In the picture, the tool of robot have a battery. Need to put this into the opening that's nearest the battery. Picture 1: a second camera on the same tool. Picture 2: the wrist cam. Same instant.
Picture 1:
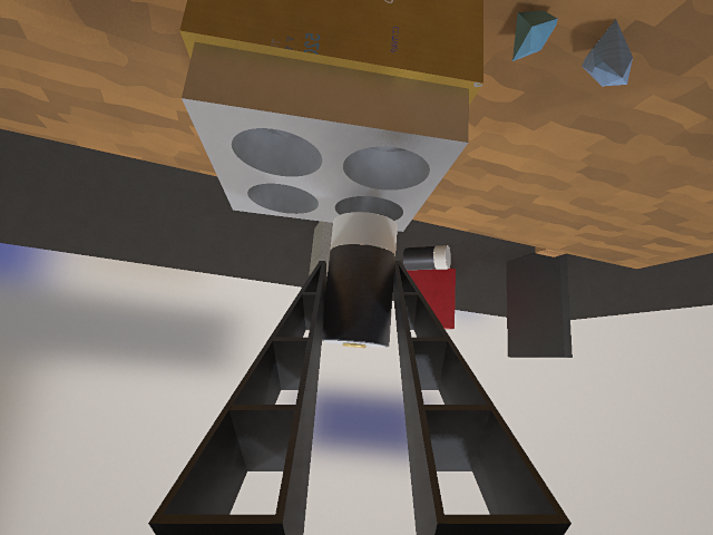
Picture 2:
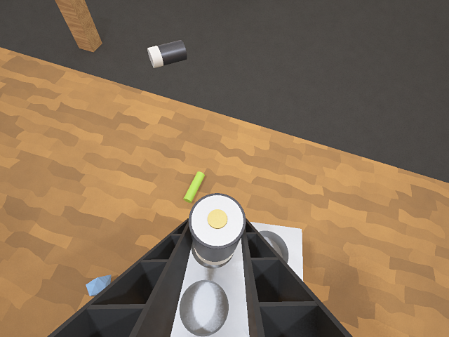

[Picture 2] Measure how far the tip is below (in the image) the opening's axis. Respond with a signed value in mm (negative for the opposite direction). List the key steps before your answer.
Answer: Tip at [215, 243], opening at [213, 245]
Gap along the axis ≈ 7.4 mm
Pushed straight in, it lands at [214, 245]
Its miss has a component of 0.1 px up in the image
Scale that way ≈ 1.26 px/mm
Offset = 0.1 / 1.26 = 0.1 mm
Answer: -0.1
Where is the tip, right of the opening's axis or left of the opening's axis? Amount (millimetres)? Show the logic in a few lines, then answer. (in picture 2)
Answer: Tip at [215, 243], opening at [213, 245]
Gap along the axis ≈ 7.4 mm
Pushed straight in, it lands at [214, 245]
Its miss has a component of 1.6 px right
Scale that way ≈ 1.23 px/mm
Offset = 1.6 / 1.23 = 1.3 mm
Answer: Right, 1.3 mm
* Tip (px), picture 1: [365, 224]
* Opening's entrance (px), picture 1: [369, 211]
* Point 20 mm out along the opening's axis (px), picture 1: [366, 247]
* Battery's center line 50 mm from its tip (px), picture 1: [356, 321]
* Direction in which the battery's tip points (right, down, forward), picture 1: [0.09, -0.96, 0.26]
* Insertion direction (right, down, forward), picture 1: [0.08, -0.96, 0.26]
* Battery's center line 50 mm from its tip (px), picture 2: [216, 224]
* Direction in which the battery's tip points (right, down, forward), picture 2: [-0.06, 0.49, 0.87]
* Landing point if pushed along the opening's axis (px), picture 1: [366, 210]
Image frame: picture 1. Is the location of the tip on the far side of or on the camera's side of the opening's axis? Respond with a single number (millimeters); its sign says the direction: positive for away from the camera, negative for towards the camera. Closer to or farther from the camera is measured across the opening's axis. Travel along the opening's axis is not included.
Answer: 0.1
